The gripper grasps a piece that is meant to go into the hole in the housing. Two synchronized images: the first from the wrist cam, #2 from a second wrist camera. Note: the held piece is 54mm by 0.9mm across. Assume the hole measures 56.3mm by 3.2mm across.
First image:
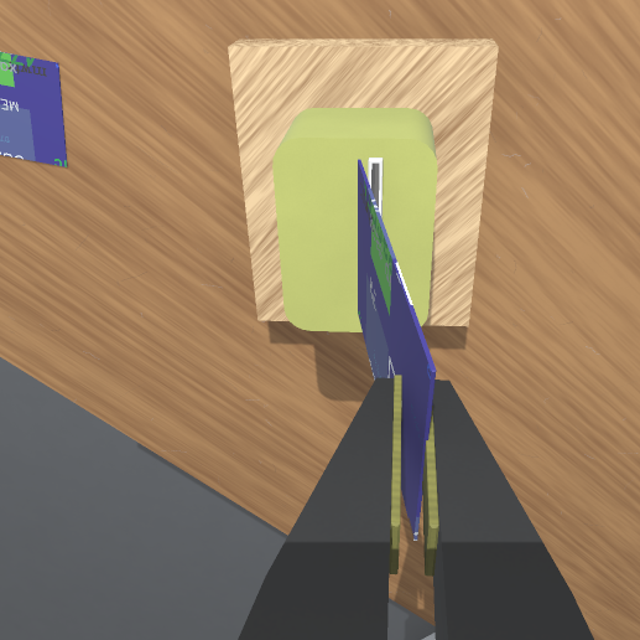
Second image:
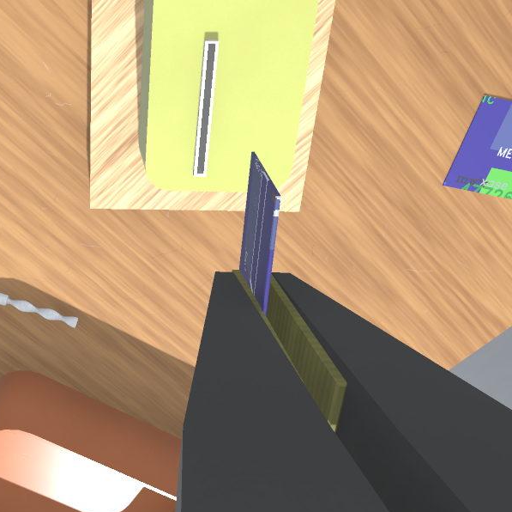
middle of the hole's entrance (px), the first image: [374, 227]
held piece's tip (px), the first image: [358, 242]
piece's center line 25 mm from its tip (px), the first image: [372, 290]
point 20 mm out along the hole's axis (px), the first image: [372, 247]
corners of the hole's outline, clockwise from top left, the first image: [371, 162], [379, 162], [377, 284], [371, 284]
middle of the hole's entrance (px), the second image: [205, 111]
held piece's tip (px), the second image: [244, 233]
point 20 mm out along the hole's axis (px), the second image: [214, 119]
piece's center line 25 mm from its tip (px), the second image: [247, 252]
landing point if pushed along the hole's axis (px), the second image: [204, 173]
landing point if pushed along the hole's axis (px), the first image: [370, 163]
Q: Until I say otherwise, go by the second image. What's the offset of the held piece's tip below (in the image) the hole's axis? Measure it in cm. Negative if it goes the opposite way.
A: +2.8
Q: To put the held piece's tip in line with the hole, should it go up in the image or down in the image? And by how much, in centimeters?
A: 2.8 cm up
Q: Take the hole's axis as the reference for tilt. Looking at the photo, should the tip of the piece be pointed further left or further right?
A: It should be pointed further left.
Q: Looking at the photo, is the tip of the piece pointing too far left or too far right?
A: It's pointing too far right.
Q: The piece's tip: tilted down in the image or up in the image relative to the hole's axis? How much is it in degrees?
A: 7 deg down
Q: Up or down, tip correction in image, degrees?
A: Up 7°
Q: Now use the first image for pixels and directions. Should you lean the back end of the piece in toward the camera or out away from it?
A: toward
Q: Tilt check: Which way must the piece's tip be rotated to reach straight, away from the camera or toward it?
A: The tip must be rotated 6° away from the camera.
